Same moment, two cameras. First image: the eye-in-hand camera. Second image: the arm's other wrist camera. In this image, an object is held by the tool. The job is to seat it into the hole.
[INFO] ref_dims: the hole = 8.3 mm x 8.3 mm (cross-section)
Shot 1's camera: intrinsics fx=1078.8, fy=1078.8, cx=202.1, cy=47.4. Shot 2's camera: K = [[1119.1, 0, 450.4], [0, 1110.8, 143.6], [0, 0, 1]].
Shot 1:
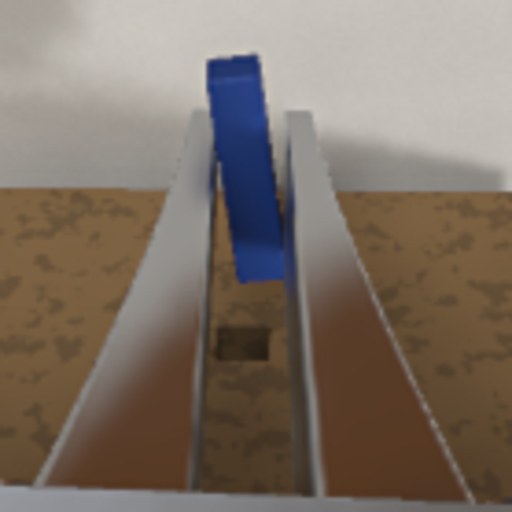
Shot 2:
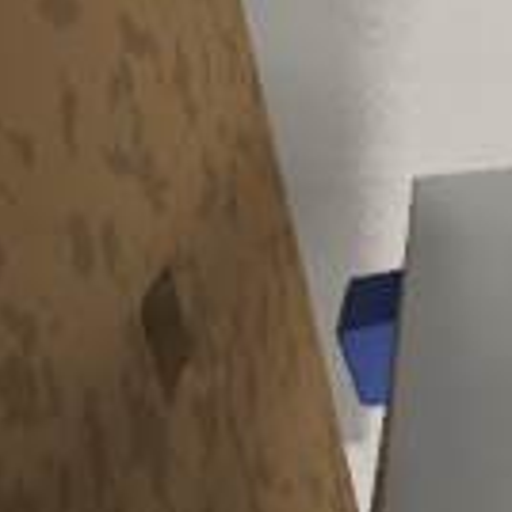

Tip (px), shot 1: [262, 267]
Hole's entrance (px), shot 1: [241, 341]
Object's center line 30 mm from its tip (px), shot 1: [236, 90]
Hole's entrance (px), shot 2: [171, 331]
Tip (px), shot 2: [353, 343]
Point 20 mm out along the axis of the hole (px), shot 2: [437, 297]
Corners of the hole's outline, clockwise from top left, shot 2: [171, 256], [197, 349], [170, 410], [141, 311]
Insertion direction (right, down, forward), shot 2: [-0.99, 0.14, 0.08]
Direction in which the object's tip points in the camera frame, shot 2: [-0.97, 0.21, 0.14]
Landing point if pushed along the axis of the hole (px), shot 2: [184, 364]
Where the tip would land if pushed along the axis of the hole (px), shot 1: [264, 338]
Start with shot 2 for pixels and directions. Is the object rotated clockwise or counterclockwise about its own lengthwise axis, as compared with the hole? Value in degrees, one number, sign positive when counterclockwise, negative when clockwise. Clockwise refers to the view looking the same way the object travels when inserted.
3
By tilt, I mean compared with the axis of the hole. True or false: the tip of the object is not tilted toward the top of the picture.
True
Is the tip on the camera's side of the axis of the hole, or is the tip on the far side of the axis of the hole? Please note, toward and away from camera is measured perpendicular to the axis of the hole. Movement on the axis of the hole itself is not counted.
Far side
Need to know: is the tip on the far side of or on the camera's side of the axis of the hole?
Far side
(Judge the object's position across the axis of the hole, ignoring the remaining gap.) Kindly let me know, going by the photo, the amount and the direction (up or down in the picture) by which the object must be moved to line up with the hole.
Up, 3 mm
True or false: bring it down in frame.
False
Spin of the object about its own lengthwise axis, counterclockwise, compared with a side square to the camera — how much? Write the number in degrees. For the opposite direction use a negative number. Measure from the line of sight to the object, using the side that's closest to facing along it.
33
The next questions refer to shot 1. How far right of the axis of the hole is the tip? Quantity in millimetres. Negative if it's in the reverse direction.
3
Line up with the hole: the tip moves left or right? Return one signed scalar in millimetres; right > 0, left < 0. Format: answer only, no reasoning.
-3
